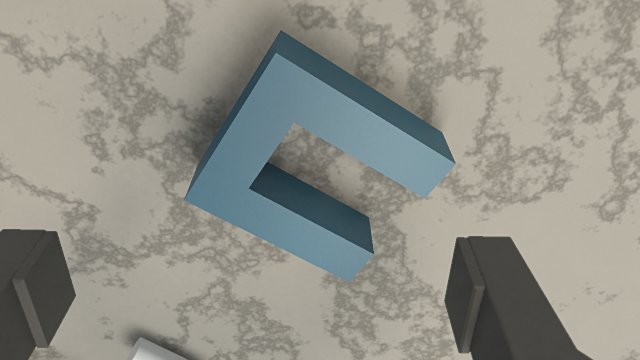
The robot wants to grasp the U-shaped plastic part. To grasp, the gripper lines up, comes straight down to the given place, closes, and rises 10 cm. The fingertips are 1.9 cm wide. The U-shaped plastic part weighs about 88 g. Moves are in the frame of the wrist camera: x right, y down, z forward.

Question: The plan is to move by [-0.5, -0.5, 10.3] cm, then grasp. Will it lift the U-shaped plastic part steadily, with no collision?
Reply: Yes

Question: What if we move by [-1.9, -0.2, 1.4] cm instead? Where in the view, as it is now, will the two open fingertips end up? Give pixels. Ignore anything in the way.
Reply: [17, 248] and [358, 253]

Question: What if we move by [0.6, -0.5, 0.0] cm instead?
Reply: [93, 240] and [474, 246]

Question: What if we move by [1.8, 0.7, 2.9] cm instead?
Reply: [183, 273] and [490, 277]
